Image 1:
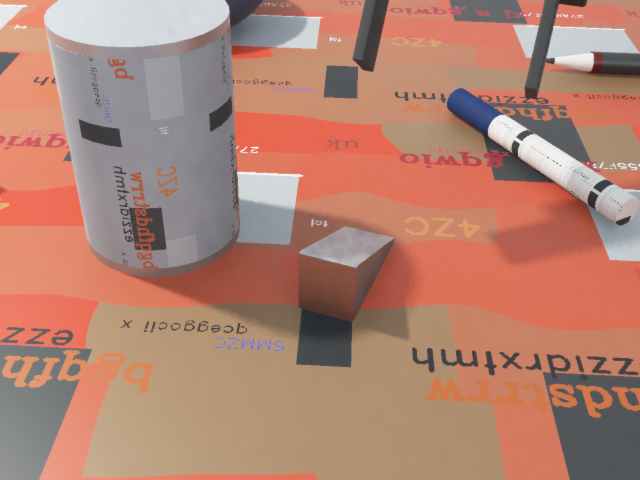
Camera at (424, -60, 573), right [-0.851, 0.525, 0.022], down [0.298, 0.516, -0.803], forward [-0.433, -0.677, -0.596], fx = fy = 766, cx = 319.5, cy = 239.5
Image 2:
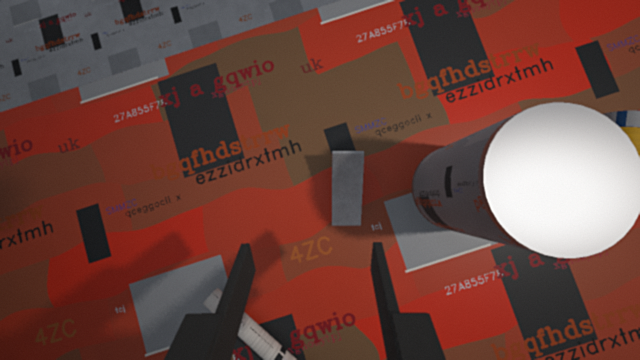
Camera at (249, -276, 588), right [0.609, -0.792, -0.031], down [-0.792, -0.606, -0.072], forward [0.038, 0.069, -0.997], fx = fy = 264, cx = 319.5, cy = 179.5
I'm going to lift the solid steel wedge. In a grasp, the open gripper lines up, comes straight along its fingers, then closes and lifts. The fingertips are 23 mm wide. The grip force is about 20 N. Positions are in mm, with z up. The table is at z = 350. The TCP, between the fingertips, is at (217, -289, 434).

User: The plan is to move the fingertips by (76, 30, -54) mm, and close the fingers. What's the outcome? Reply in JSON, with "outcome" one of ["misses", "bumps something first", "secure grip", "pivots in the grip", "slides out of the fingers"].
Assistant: {"outcome": "secure grip"}

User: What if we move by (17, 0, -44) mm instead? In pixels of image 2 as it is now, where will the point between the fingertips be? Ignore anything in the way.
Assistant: (329, 225)

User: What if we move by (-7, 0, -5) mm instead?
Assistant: (305, 264)

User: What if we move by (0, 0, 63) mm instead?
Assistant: (300, 297)
